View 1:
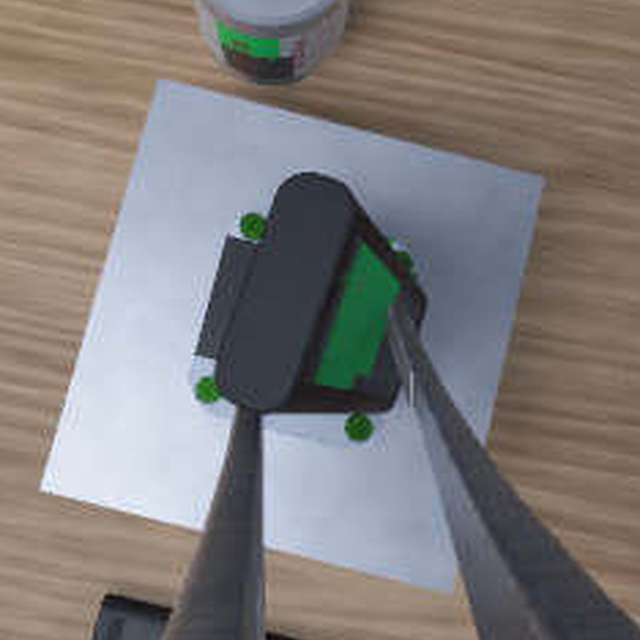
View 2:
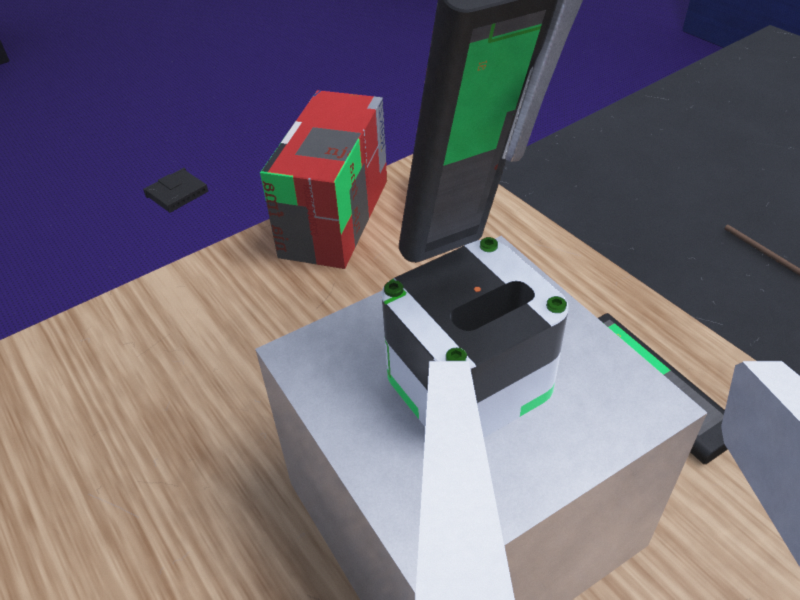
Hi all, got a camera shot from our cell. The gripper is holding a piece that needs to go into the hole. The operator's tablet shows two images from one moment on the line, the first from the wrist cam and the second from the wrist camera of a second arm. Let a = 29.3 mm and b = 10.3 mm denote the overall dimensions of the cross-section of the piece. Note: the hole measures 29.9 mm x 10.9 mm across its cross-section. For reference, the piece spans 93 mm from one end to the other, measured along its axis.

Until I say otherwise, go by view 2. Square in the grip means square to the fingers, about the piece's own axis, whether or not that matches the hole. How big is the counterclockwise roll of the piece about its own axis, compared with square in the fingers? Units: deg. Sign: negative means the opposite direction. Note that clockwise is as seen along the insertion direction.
-23

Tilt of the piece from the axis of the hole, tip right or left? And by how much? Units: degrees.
left, 9°

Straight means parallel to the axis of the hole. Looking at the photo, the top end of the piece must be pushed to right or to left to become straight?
left

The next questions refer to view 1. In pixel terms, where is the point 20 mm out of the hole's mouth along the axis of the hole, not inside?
(276, 332)

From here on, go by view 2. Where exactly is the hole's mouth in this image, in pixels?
(492, 304)

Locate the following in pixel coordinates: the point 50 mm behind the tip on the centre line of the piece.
(468, 129)

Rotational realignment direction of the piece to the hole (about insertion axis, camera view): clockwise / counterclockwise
counterclockwise

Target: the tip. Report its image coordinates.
(440, 240)

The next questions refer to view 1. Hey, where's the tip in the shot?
(389, 347)

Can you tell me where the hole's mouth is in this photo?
(277, 333)

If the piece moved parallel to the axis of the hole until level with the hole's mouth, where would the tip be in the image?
(383, 346)

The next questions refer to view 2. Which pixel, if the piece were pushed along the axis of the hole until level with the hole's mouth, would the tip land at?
(440, 265)

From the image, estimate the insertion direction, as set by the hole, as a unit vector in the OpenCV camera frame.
[0.03, 0.71, 0.71]

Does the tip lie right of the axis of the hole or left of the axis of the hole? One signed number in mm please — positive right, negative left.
-17

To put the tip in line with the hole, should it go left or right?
right

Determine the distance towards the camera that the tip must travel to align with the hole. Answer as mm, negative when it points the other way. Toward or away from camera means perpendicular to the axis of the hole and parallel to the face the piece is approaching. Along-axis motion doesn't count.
17

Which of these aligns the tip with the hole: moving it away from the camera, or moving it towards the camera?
towards

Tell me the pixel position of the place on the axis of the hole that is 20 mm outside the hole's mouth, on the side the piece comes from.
(496, 257)

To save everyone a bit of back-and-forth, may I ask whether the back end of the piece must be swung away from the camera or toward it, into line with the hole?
Away

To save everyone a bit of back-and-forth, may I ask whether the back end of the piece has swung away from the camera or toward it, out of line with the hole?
Toward

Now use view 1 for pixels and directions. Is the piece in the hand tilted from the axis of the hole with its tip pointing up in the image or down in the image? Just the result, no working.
down

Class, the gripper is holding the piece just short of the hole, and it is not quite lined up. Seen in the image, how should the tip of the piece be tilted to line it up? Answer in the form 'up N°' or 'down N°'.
up 5°
